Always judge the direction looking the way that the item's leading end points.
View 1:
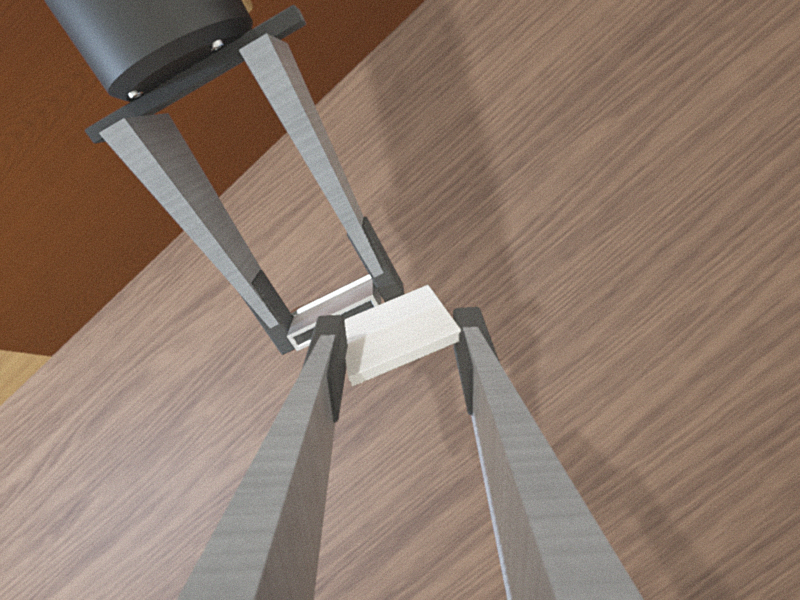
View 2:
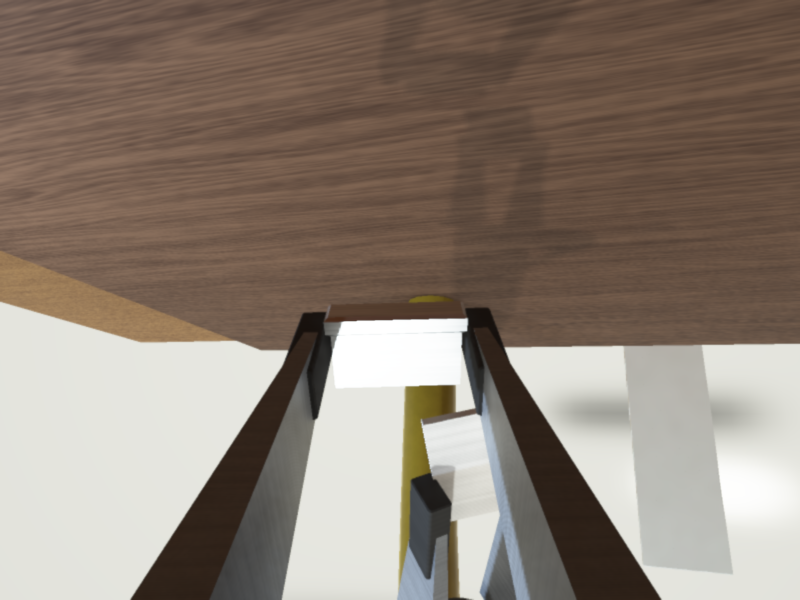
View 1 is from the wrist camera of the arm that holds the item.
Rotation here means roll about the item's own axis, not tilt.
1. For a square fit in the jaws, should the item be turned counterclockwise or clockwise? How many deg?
Clockwise, 18°
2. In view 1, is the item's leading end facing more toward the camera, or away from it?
Away
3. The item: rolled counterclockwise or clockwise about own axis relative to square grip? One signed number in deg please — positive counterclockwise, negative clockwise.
18
